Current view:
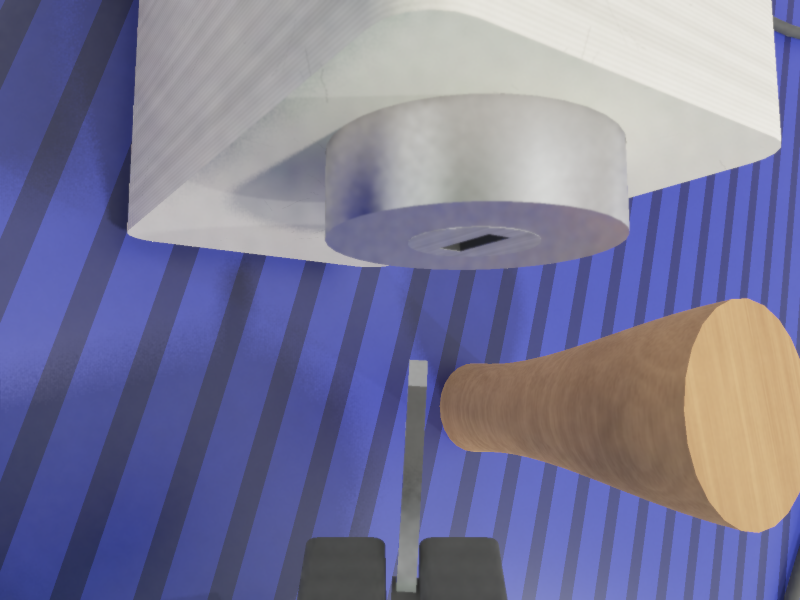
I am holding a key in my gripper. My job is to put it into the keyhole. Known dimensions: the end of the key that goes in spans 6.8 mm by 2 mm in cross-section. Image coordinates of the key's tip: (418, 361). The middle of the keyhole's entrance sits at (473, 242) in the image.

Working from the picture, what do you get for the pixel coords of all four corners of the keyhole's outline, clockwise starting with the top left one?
(438, 247), (489, 233), (511, 237), (460, 251)
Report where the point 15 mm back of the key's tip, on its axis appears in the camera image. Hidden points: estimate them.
(410, 498)
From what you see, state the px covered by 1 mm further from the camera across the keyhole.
2.3
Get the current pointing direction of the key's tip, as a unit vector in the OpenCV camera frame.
[0.06, -0.98, 0.16]
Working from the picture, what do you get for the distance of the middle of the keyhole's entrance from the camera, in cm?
6.7 cm
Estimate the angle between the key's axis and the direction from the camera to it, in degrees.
85°
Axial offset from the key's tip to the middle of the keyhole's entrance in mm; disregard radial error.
10.8 mm
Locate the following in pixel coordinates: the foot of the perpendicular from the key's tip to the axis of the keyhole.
(475, 354)
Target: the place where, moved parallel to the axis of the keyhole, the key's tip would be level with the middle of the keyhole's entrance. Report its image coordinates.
(418, 266)
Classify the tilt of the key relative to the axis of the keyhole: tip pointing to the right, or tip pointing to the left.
Right
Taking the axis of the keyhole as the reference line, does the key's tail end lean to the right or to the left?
Left
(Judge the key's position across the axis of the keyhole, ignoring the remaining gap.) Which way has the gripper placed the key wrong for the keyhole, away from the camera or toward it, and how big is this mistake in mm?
Away from the camera, 12.1 mm.
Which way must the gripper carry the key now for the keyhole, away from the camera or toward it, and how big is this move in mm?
Toward the camera, 12.1 mm.
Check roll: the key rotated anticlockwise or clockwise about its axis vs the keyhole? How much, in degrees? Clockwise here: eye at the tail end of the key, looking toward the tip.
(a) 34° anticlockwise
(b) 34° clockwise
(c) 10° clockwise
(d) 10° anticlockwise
a
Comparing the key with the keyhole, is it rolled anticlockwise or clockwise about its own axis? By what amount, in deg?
Anticlockwise, 34°
